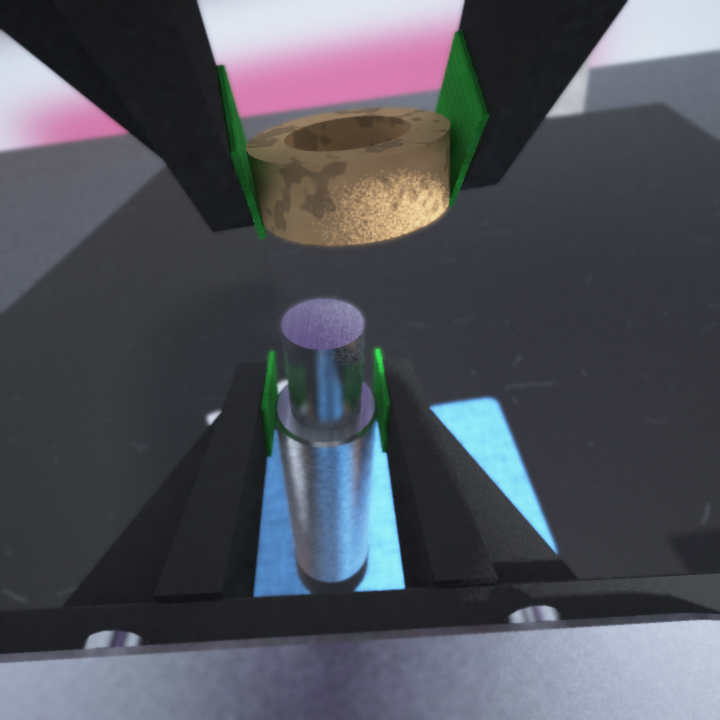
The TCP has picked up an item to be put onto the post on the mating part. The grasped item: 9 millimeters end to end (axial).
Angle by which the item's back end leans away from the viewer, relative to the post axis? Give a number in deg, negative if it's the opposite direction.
+3.9

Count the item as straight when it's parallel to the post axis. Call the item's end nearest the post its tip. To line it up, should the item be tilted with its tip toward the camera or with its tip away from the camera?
Tilt it 3.9° with its tip away from the camera.

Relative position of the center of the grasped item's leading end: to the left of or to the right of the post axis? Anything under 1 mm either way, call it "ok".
right

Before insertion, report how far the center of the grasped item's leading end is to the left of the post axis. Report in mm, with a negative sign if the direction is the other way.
-4.6

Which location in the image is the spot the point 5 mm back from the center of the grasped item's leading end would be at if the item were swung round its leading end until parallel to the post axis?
(355, 165)

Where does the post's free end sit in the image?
(323, 322)

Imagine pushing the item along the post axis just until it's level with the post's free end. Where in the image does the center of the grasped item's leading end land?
(353, 322)

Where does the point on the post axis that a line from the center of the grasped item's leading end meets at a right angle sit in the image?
(318, 205)

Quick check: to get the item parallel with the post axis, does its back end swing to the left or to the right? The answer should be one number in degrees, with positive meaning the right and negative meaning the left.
+6.8

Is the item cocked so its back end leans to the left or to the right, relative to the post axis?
left

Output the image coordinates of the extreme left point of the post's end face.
(281, 322)

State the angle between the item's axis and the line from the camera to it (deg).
69.2°

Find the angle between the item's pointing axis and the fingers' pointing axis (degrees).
38.1°

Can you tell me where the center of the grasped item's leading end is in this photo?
(355, 206)

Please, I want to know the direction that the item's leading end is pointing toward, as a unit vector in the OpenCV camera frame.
[0.10, 0.78, 0.62]

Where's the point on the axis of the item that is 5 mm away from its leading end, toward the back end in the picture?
(350, 164)
